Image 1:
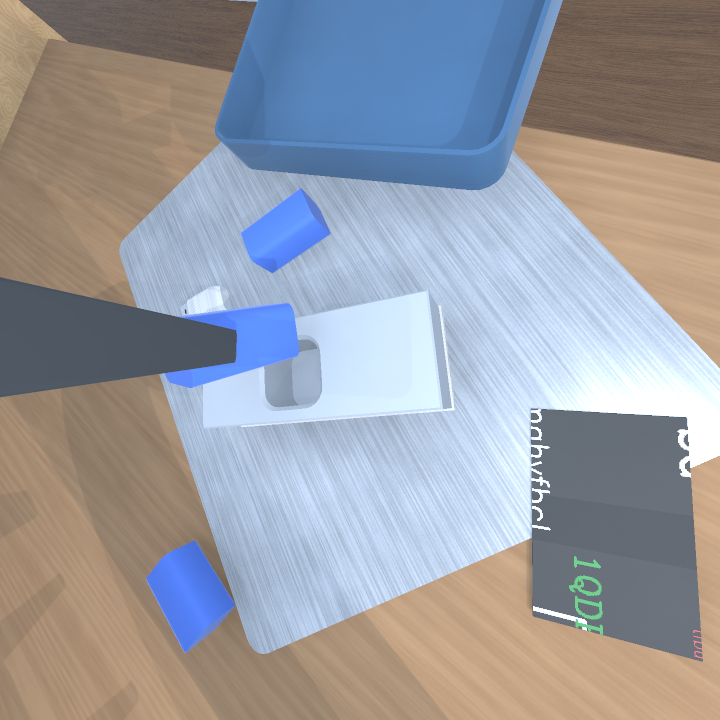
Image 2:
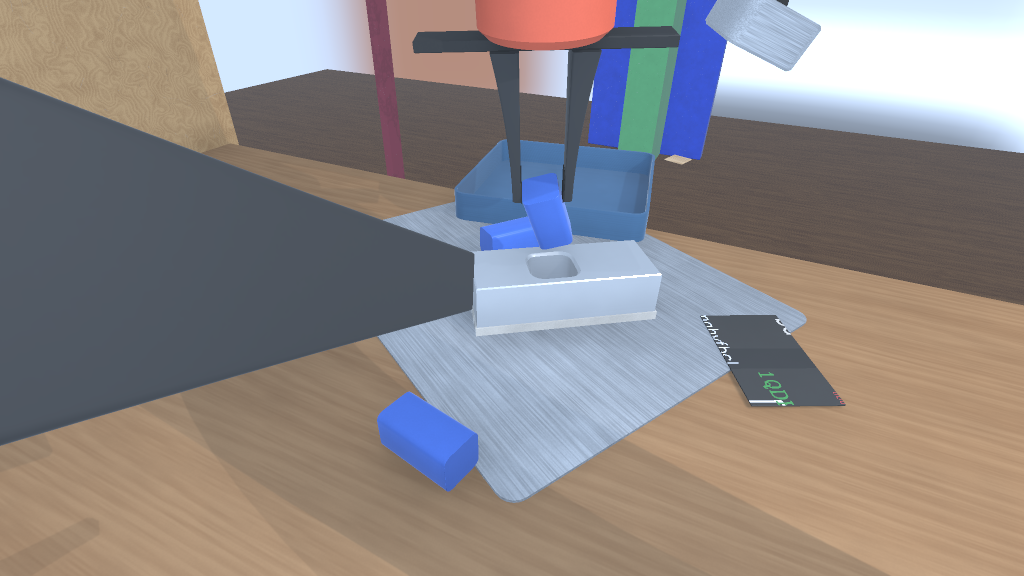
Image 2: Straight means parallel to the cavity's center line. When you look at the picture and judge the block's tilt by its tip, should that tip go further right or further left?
The tip should go further left.
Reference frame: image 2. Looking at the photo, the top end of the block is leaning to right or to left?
left
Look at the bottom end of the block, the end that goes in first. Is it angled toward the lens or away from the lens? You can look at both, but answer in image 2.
away
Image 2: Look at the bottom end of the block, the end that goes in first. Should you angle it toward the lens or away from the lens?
toward
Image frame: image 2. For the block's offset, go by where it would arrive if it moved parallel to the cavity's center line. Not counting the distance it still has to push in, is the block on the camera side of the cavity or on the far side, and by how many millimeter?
On the far side, 18 mm.
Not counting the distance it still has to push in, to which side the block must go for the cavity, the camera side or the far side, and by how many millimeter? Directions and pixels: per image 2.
To the camera side, 18 mm.
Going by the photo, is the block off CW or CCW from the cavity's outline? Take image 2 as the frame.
It's off 10.5° CW.
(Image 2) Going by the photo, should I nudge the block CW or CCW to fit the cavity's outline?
Nudge it 10.5° CCW.
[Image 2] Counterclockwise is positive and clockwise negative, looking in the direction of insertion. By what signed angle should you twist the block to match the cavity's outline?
+10.5°
